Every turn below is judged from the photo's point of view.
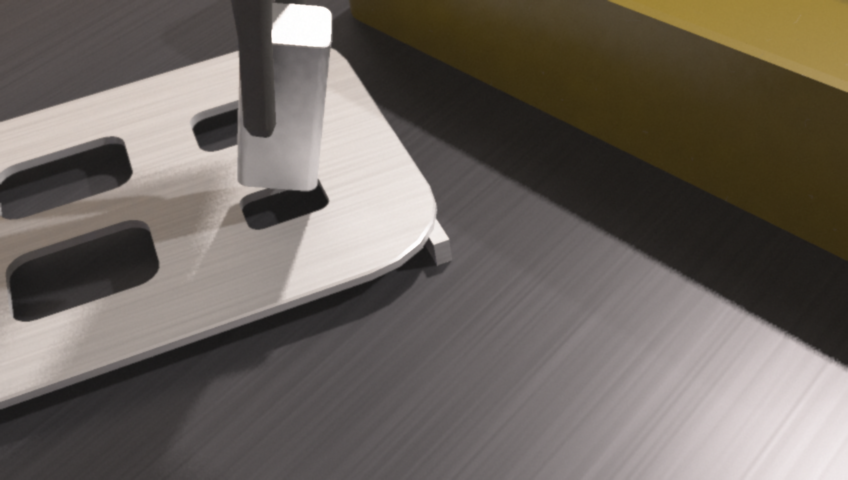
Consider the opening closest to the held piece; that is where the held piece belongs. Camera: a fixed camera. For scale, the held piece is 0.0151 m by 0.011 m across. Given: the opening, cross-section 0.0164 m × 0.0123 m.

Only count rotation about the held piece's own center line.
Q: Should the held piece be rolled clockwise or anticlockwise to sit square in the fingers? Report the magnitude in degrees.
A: Clockwise, 16.1°
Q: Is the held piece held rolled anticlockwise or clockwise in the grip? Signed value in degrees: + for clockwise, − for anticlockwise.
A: -16.1
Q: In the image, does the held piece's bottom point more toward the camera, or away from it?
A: Away
